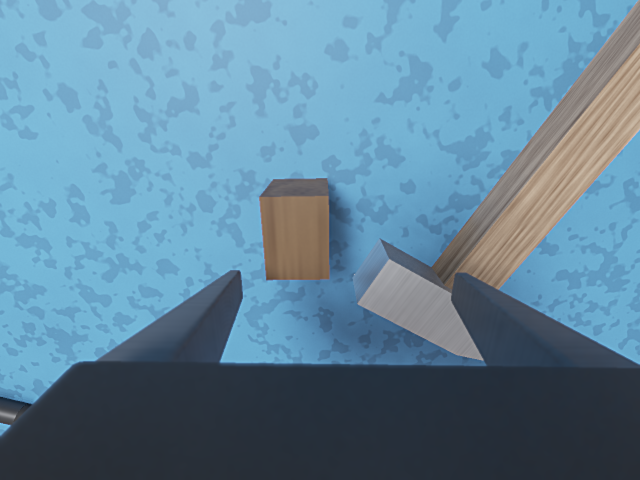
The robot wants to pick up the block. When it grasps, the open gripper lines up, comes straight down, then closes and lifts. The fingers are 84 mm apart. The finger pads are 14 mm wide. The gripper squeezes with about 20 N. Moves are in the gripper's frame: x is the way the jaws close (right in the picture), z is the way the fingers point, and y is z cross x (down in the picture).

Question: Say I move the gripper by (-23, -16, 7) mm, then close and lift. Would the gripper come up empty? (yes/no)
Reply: yes

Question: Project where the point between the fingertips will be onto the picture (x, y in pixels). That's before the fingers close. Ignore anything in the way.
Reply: (291, 241)

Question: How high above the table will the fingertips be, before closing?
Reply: 50 mm
